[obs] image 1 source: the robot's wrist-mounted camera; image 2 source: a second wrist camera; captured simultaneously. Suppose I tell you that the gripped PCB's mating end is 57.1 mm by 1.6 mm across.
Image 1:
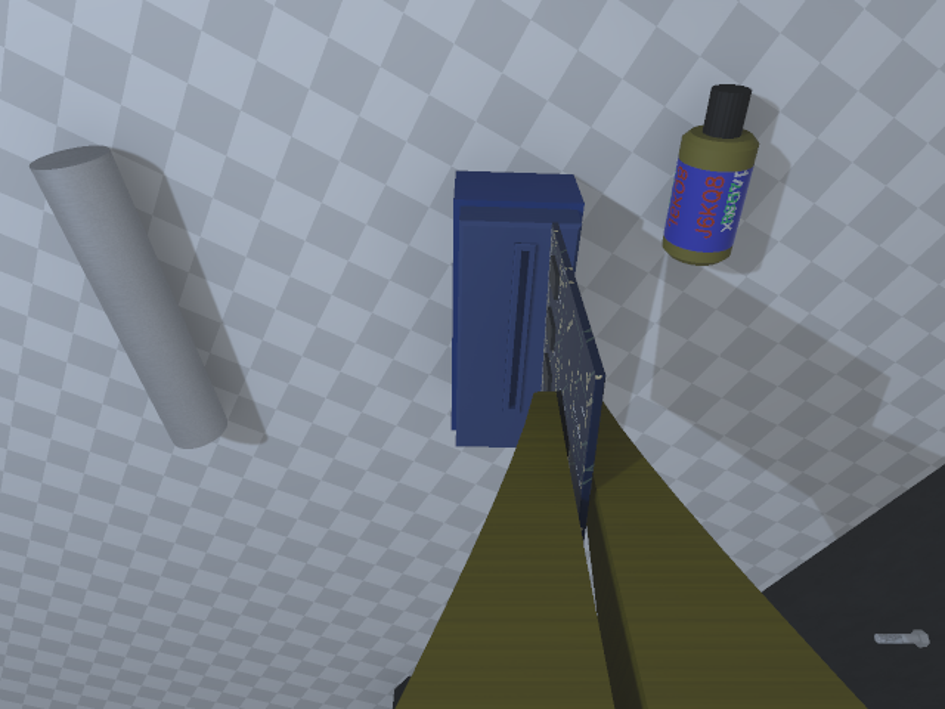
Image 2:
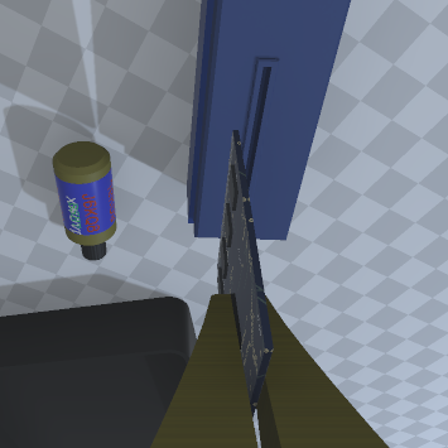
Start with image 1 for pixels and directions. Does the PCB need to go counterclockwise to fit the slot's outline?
No
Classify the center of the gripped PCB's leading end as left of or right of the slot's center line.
right
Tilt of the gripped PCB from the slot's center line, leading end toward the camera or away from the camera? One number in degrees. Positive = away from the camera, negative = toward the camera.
4
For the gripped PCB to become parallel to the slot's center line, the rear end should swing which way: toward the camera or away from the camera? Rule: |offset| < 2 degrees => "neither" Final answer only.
away
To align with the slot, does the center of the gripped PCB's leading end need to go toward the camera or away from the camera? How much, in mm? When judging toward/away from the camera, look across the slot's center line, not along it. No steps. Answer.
10.7 mm away
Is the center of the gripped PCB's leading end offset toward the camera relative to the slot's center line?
yes
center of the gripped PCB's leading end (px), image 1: (548, 320)
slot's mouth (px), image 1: (518, 337)
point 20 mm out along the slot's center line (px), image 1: (522, 378)
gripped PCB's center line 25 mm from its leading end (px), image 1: (558, 371)
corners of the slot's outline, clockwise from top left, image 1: (521, 251), (529, 251), (515, 408), (508, 408)
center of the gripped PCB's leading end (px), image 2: (226, 206)
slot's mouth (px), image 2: (251, 157)
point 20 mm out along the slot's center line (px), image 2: (259, 197)
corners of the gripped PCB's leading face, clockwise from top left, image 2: (232, 132), (238, 132), (221, 264), (217, 264)
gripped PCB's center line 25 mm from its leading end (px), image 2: (233, 267)
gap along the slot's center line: 9.3 mm
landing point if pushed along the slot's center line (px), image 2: (224, 188)
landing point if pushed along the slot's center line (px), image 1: (545, 302)
